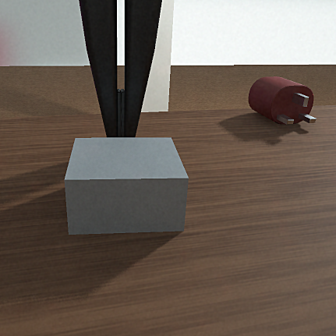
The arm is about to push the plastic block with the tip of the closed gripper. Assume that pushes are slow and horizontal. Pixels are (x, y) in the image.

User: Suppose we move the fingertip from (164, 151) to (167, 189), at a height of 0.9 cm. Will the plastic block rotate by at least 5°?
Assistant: Yes
